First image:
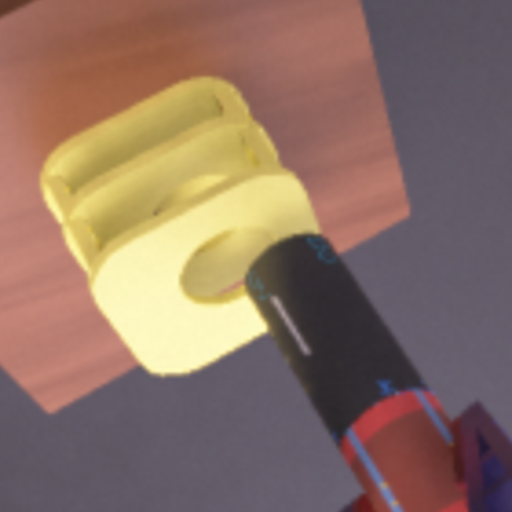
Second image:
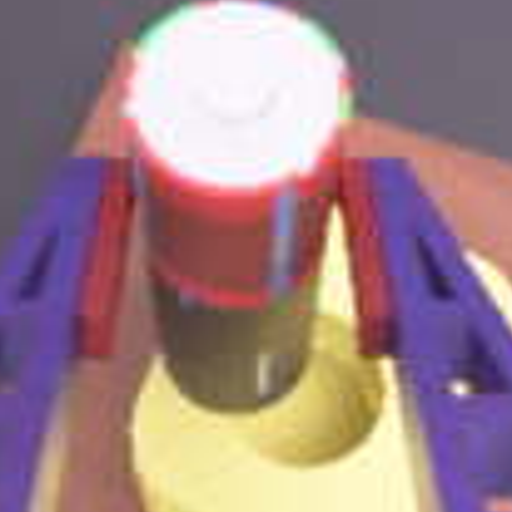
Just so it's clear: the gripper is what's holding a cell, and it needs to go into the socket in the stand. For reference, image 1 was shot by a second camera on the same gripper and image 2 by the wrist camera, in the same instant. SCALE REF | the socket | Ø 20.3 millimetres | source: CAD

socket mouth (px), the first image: [230, 267]
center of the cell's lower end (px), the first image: [288, 268]
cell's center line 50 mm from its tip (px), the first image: [422, 478]
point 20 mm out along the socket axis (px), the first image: [276, 343]
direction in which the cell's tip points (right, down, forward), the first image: [-0.49, -0.72, 0.49]
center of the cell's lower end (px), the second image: [235, 341]
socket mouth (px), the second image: [304, 385]
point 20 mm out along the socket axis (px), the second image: [311, 335]
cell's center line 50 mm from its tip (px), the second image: [236, 169]
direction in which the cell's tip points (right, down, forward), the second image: [-0.02, 0.49, 0.87]
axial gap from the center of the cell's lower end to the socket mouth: 6.3 mm
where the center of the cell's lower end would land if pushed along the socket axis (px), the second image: [235, 357]
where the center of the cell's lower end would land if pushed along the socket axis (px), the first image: [274, 245]
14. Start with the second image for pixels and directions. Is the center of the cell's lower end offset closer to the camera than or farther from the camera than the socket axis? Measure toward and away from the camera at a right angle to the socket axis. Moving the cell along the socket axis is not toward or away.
farther
